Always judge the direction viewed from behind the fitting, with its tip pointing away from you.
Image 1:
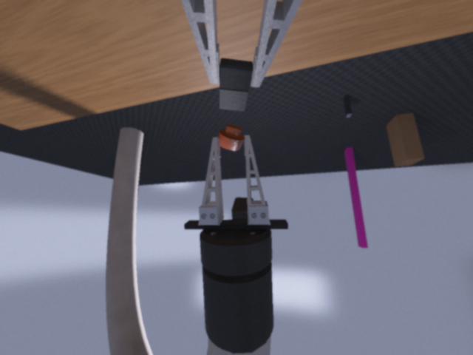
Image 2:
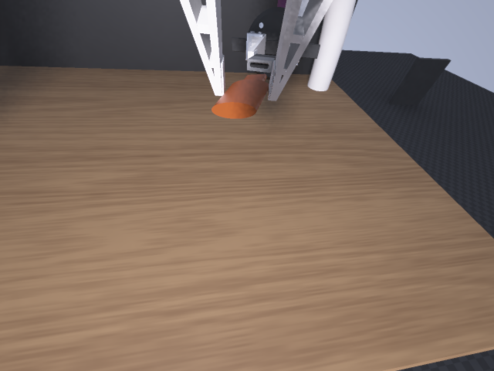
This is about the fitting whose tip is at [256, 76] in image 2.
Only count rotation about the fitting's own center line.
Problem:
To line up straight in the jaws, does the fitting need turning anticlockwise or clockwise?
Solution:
clockwise
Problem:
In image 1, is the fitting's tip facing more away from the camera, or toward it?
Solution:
toward
